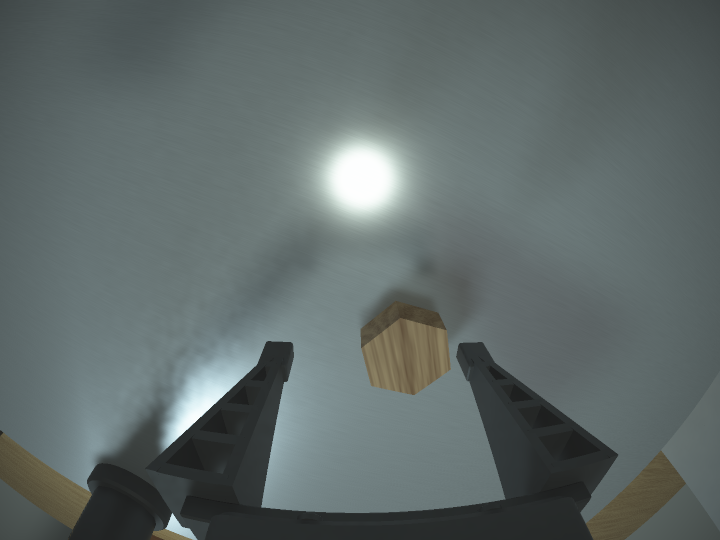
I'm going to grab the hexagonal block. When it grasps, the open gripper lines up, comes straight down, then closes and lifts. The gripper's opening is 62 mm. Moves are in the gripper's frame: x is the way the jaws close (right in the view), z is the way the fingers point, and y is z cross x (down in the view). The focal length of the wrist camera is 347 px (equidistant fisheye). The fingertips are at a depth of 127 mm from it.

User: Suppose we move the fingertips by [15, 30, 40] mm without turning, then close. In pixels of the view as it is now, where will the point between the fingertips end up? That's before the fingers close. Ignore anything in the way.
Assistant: [398, 356]

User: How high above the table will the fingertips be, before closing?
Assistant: 5 mm

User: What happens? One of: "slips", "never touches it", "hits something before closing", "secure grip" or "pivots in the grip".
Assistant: secure grip
